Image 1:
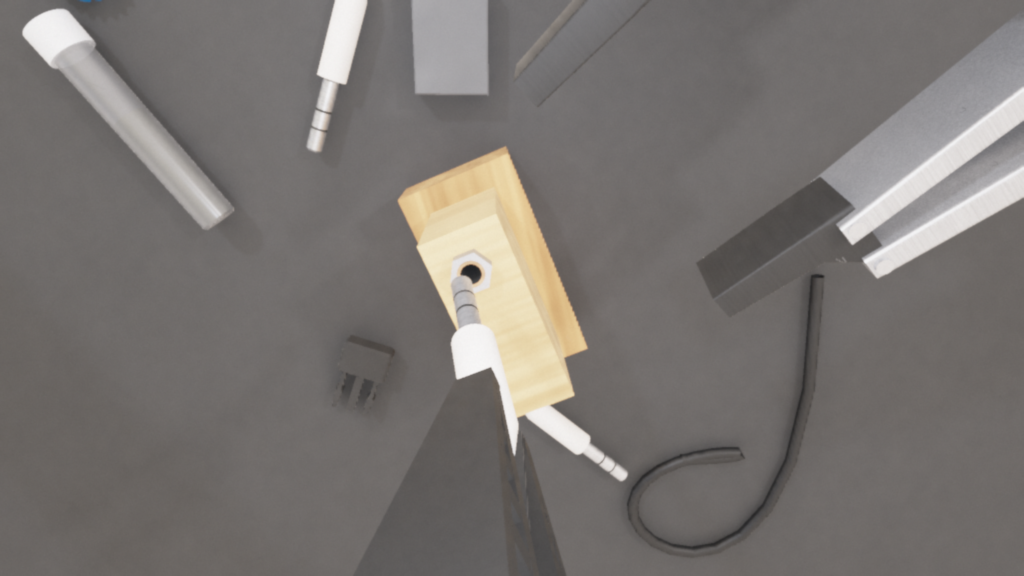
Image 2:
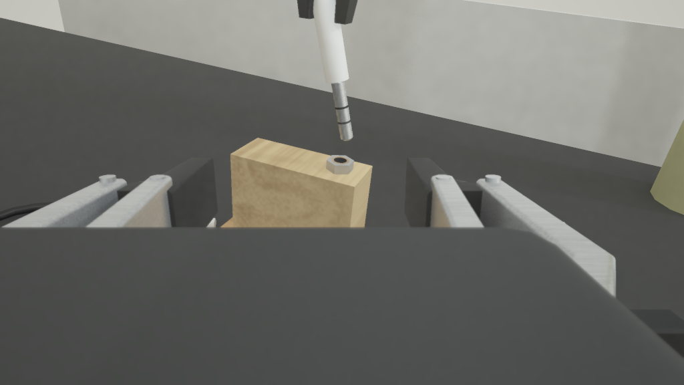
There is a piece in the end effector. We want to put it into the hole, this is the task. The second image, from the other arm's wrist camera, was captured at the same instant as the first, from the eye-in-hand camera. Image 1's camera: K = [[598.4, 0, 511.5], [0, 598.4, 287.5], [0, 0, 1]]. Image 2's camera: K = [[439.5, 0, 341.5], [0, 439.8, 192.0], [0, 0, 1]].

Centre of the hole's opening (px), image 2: (340,160)
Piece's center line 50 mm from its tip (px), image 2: (329,36)

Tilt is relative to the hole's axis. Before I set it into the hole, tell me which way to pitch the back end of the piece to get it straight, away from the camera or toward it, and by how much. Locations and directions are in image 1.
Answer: Toward the camera by 10.8°

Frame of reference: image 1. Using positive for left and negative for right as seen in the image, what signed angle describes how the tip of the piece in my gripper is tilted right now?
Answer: 9.6°

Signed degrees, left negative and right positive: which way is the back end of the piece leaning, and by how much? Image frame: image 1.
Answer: +9.6°
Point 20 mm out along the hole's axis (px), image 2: (343,123)
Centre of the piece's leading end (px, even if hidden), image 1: (460,283)
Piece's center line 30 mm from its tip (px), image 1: (473,342)
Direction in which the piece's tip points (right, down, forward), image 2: [0.16, 0.88, 0.44]
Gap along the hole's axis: 11.2 mm

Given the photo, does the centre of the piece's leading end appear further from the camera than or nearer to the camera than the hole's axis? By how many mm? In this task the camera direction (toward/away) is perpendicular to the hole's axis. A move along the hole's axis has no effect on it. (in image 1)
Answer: Nearer, 0.5 mm
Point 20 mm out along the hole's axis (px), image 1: (469,295)
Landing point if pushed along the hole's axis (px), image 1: (462,272)
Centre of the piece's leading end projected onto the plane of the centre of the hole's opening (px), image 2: (345,159)
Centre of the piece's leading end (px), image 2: (347,139)
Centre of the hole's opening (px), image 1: (471,274)

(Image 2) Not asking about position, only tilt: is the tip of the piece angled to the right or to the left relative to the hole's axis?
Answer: Right
